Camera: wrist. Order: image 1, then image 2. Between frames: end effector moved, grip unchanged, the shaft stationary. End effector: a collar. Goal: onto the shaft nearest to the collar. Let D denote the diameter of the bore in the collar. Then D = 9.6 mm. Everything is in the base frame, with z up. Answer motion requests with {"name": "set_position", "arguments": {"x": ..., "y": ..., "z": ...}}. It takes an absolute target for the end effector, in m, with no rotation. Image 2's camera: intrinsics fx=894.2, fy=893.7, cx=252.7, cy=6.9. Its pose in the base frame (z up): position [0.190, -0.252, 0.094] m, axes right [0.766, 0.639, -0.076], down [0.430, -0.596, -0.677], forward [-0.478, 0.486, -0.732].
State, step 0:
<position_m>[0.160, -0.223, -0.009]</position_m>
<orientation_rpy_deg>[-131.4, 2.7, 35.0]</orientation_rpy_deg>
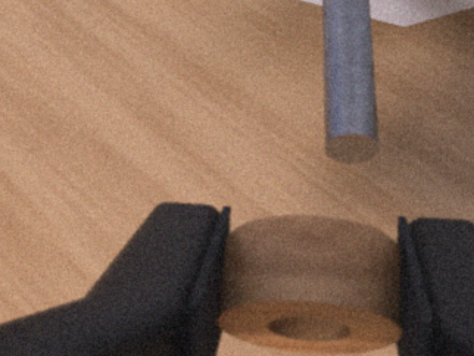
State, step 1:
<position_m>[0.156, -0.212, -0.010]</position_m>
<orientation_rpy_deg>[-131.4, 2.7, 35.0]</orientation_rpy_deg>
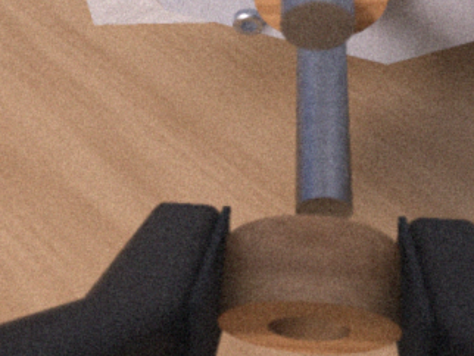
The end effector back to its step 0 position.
{"name": "set_position", "arguments": {"x": 0.160, "y": -0.223, "z": -0.009}}
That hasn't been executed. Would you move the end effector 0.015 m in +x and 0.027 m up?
{"name": "set_position", "arguments": {"x": 0.171, "y": -0.212, "z": 0.017}}
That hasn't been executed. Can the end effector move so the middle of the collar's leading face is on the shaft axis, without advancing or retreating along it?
{"name": "set_position", "arguments": {"x": 0.157, "y": -0.211, "z": -0.013}}
